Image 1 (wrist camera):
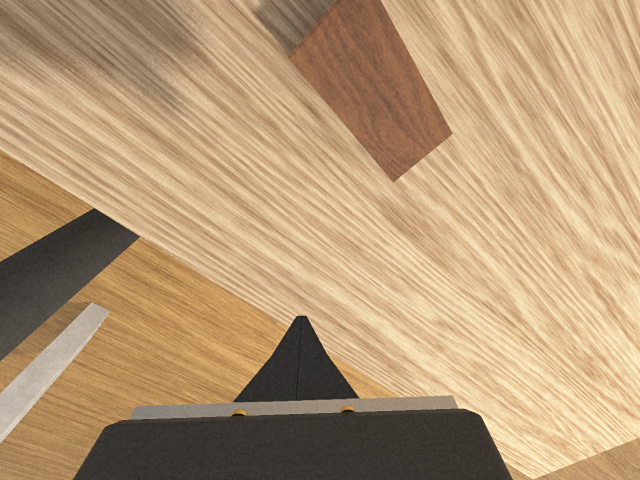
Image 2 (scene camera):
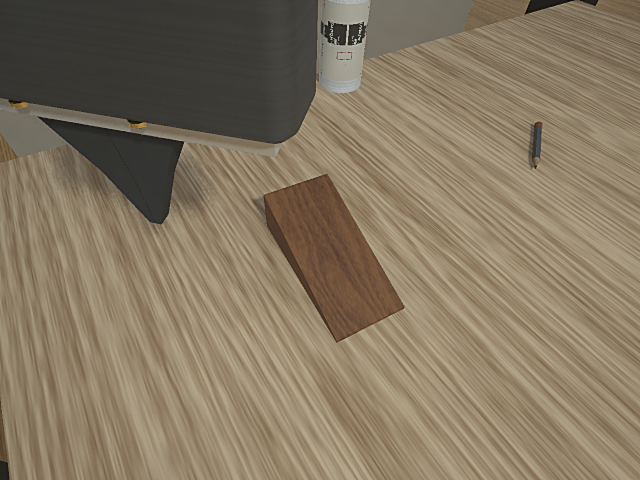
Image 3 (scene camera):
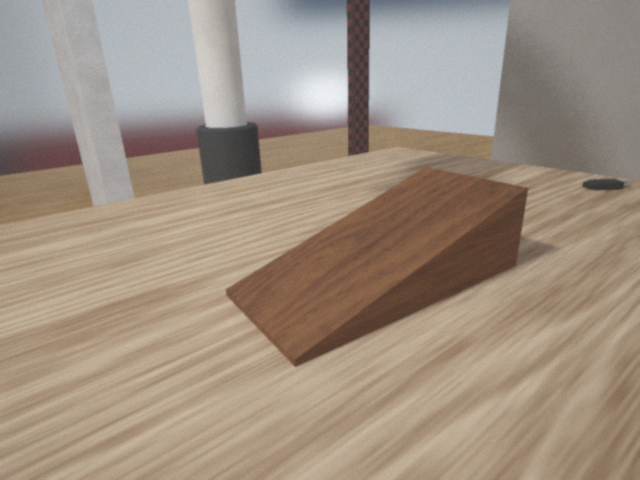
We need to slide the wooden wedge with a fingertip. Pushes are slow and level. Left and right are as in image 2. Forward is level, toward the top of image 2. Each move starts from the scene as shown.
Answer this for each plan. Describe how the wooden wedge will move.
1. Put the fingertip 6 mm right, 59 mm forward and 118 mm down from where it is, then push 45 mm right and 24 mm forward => It slides along with almost no turn.
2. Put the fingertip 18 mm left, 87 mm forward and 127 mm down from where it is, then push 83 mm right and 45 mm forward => It slides, and turns clockwise by about 45° (seen from above).
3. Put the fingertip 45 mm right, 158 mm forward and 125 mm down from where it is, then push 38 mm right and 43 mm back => It slides, and turns clockwise by about 30° (seen from above).
